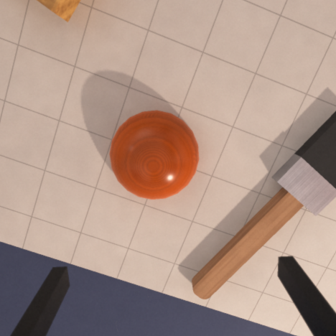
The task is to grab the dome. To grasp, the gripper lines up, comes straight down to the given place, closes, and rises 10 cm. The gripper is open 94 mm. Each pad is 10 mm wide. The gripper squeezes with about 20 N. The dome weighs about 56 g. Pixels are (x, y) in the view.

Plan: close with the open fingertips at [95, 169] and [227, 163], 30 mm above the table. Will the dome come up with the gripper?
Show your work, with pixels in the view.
Way in: clear.
The fingers overlap it by 6 mm from their tips.
They meet a corner or a slope.
That's too steep for friction to hold.
Answer: No
